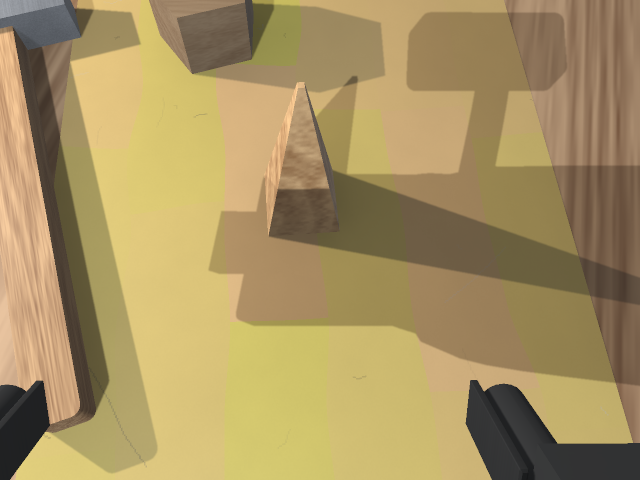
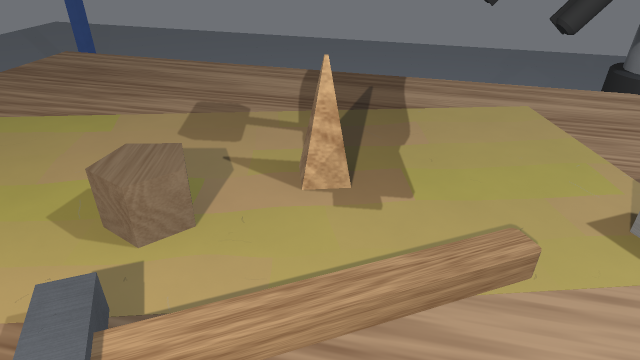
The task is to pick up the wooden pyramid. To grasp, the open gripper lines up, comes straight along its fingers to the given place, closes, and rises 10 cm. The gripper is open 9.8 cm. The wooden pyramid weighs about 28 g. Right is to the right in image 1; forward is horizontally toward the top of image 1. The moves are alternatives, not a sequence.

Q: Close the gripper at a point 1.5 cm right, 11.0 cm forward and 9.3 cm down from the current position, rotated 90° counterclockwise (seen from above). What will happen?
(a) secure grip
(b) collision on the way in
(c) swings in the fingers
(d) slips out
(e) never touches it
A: a

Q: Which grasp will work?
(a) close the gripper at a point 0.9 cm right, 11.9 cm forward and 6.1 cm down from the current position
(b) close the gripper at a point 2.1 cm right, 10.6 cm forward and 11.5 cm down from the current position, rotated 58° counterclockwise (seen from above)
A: (a)

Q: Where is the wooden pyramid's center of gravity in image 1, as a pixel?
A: (301, 178)

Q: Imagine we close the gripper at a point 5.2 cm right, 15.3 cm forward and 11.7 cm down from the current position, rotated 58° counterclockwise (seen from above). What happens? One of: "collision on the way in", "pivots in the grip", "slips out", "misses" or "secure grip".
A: collision on the way in

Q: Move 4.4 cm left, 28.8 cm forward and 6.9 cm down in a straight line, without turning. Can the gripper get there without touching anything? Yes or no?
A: Yes

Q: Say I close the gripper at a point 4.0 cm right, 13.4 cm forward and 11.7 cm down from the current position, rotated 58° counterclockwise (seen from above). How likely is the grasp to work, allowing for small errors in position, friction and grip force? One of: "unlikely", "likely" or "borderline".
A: unlikely

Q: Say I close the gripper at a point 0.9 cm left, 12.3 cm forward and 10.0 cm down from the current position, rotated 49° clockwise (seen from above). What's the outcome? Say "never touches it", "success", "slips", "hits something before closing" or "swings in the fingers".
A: slips

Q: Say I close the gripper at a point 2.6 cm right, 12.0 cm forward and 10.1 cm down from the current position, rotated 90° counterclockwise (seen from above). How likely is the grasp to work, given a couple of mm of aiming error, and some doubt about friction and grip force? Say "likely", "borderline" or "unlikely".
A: unlikely

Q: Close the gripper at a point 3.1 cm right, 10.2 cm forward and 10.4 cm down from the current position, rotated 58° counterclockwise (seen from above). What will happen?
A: The fingers miss it, and close on air.

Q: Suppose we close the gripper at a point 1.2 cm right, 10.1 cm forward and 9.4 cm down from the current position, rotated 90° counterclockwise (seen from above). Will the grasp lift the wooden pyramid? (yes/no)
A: yes

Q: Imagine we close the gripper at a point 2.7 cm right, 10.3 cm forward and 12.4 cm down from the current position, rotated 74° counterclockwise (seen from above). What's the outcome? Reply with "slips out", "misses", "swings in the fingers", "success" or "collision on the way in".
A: collision on the way in

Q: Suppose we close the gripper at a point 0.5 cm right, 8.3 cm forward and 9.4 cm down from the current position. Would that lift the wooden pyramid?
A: No.

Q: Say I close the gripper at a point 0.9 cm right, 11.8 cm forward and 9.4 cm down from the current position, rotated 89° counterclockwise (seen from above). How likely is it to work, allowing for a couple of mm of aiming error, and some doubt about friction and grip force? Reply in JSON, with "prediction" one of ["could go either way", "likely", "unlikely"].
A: {"prediction": "likely"}
